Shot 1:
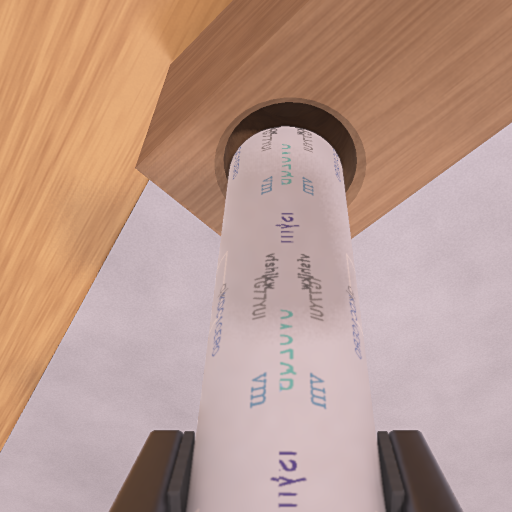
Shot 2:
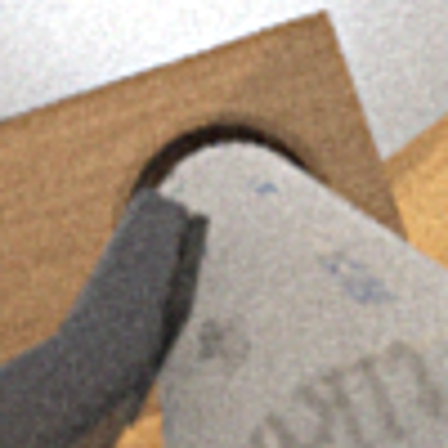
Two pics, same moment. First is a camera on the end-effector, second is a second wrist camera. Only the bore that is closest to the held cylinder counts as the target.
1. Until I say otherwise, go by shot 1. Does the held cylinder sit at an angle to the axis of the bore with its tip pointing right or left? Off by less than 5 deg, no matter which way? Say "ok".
ok
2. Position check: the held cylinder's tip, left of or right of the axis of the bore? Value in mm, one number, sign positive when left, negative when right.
+1.0
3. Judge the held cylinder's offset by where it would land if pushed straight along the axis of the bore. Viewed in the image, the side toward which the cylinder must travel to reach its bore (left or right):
Right
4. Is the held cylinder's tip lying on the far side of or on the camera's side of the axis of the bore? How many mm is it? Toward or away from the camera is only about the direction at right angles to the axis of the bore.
0.1 mm to the far side
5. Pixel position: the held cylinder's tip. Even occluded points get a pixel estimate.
(285, 173)
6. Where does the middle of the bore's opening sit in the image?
(290, 168)
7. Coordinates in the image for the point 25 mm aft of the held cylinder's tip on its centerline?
(285, 238)
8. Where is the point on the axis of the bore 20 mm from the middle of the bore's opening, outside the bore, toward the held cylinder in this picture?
(290, 217)
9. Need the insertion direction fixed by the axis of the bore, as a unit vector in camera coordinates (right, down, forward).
[0.00, -0.63, 0.78]
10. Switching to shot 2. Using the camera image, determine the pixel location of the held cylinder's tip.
(232, 226)
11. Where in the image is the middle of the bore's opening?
(225, 222)
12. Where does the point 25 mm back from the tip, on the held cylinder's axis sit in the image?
(248, 254)
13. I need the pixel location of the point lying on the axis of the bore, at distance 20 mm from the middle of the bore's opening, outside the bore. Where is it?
(236, 243)
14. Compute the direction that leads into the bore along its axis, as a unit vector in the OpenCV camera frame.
[-0.16, 0.05, 0.99]
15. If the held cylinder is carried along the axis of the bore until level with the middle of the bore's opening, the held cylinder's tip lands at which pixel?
(231, 224)
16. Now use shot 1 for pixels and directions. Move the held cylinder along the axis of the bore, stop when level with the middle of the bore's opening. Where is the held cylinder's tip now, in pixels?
(286, 168)
